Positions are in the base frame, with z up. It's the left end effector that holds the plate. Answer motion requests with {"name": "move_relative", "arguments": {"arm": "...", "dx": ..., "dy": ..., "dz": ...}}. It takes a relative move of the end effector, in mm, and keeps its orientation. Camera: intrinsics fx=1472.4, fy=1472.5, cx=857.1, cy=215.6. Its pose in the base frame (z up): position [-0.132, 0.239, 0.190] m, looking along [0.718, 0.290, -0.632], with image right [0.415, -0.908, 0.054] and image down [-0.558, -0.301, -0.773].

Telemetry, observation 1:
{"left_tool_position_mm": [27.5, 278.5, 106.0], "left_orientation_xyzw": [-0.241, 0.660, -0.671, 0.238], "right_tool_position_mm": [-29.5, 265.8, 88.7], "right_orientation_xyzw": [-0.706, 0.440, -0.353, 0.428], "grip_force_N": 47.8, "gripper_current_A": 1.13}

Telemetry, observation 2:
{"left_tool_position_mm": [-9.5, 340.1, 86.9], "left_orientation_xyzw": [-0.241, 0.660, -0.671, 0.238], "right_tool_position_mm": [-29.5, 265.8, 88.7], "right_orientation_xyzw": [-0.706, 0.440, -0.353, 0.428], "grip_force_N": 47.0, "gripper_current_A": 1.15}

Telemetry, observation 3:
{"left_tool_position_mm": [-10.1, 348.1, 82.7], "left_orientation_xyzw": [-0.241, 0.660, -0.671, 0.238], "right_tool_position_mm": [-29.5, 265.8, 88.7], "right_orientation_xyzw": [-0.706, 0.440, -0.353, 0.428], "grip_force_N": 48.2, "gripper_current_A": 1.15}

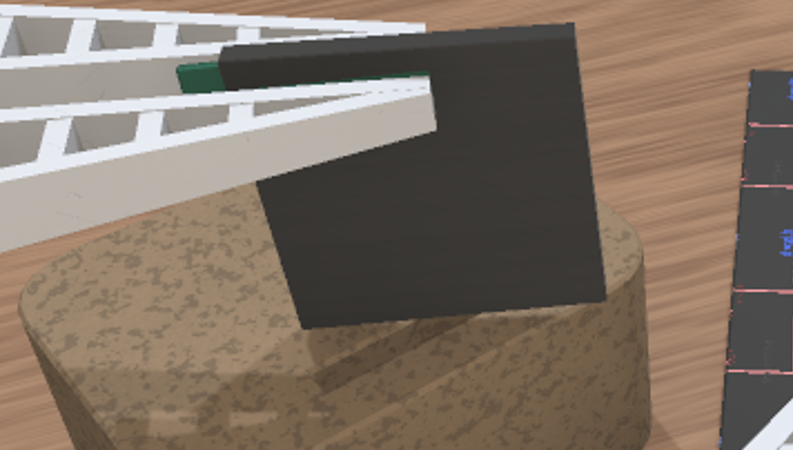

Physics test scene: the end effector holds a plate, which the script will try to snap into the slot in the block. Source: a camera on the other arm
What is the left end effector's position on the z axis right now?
82.7

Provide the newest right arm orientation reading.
[-0.706, 0.440, -0.353, 0.428]

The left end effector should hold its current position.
{"name": "move_relative", "arguments": {"arm": "left", "dx": 0.0, "dy": 0.0, "dz": 0.0}}

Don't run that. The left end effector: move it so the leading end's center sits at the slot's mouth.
{"name": "move_relative", "arguments": {"arm": "left", "dx": 1.8, "dy": 1.6, "dz": -2.4}}
